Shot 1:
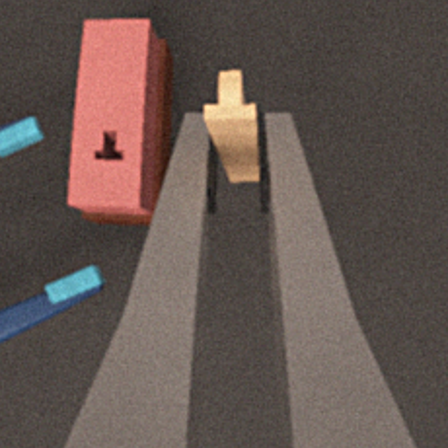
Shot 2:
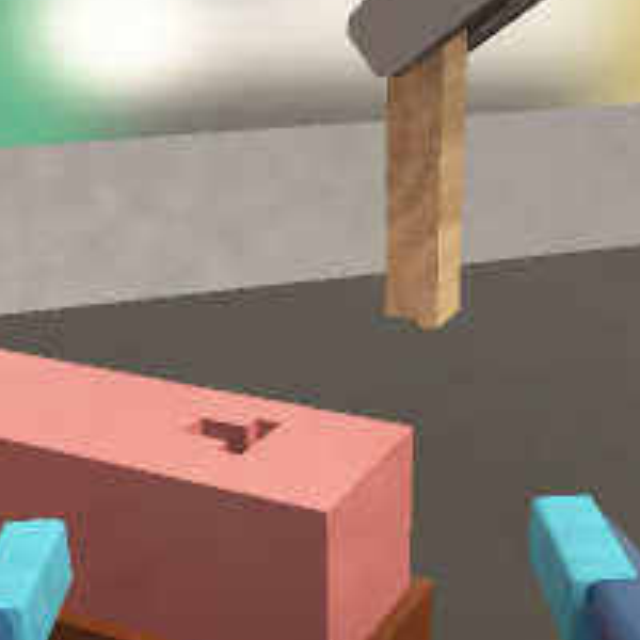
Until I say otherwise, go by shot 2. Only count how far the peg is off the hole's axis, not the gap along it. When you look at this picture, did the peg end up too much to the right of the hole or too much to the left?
right
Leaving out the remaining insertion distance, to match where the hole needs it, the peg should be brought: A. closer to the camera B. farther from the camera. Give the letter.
A
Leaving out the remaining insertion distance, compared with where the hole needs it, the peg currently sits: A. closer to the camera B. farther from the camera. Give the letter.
B
